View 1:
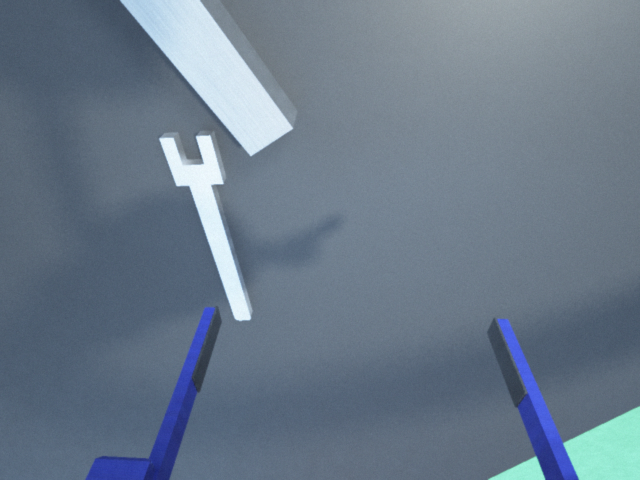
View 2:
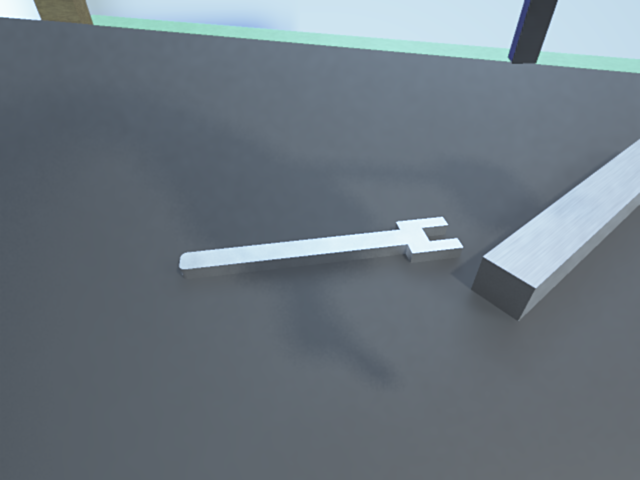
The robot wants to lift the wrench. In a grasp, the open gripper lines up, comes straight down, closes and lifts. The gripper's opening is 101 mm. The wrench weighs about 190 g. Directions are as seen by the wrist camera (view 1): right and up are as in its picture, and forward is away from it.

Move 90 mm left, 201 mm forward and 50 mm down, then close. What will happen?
The fingers miss it, and close on air.
